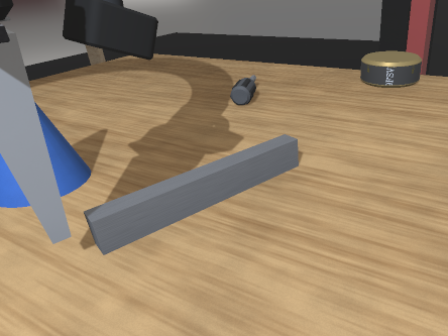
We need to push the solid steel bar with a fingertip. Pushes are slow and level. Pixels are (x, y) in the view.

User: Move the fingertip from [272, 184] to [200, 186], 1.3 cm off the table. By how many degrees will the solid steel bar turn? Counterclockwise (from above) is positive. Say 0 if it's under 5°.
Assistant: 0

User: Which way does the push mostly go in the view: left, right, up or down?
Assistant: left
